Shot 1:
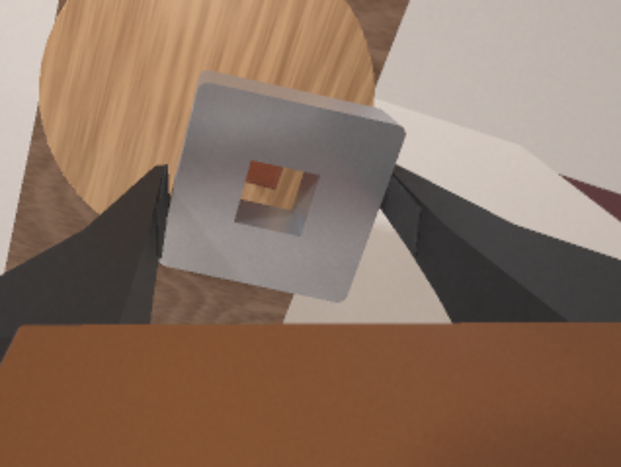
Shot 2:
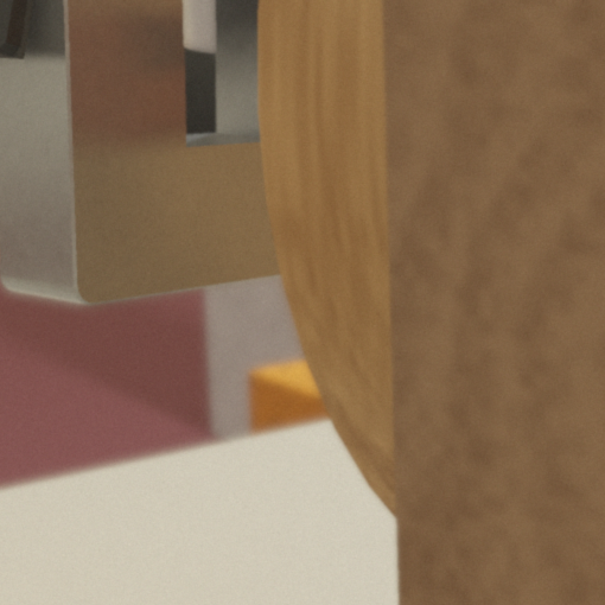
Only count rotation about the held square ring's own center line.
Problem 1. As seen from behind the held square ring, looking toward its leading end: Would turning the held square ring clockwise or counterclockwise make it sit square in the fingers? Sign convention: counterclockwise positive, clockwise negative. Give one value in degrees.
15
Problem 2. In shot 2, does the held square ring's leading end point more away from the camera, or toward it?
toward
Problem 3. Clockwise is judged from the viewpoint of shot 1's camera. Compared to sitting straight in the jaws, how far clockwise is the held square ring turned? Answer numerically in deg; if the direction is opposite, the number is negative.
15
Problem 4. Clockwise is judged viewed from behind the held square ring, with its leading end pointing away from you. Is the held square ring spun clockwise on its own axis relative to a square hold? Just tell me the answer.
yes
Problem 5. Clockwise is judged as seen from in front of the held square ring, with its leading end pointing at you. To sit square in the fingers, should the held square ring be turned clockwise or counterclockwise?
clockwise
